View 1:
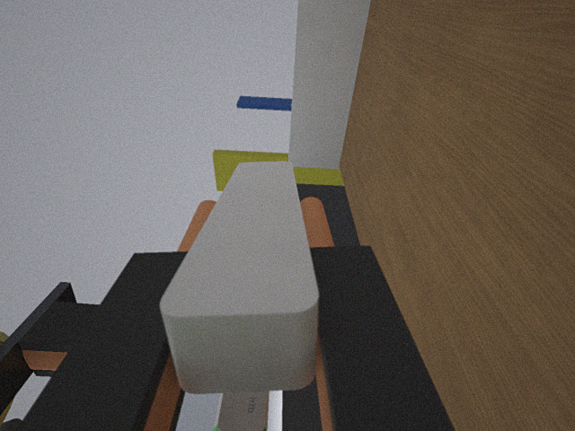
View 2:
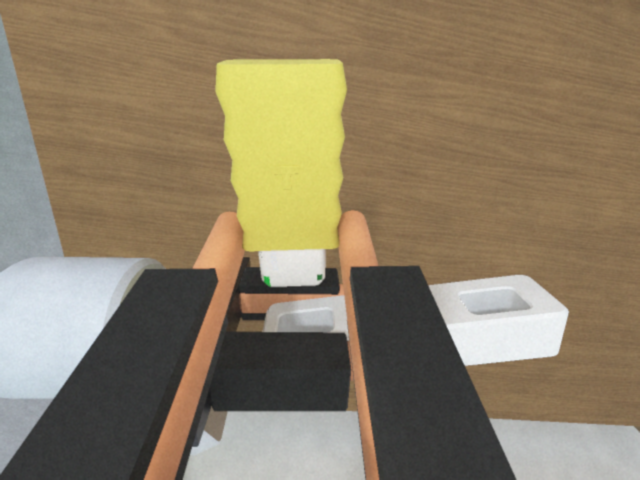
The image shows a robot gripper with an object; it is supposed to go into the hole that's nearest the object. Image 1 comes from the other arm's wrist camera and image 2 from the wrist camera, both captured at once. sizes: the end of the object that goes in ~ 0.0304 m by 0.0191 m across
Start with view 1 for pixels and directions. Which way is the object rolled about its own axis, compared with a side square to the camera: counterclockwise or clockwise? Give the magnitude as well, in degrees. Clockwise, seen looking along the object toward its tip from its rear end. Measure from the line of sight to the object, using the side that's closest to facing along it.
0°
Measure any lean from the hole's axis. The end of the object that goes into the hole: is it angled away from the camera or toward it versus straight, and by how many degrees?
Toward the camera, 9°
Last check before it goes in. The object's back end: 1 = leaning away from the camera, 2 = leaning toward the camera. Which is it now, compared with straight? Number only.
1
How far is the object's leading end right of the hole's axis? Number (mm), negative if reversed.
-2.5
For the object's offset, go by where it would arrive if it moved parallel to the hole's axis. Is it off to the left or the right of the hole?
left
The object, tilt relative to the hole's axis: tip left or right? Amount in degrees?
Right, 8°
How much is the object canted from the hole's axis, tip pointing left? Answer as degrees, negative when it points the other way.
-8
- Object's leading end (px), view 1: x=245, y=392
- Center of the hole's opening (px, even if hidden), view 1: x=245, y=327
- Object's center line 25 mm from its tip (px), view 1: x=241, y=424
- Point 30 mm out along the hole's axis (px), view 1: x=251, y=387
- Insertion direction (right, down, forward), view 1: [-0.02, -0.92, -0.39]
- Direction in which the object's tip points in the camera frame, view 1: [0.14, -0.86, -0.50]
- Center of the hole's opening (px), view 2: x=305, y=321
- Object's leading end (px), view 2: x=294, y=274
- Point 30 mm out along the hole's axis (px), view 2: x=296, y=275
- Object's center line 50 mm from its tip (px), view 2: x=288, y=182
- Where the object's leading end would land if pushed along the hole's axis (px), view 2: x=303, y=324
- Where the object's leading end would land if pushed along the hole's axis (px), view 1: x=238, y=329
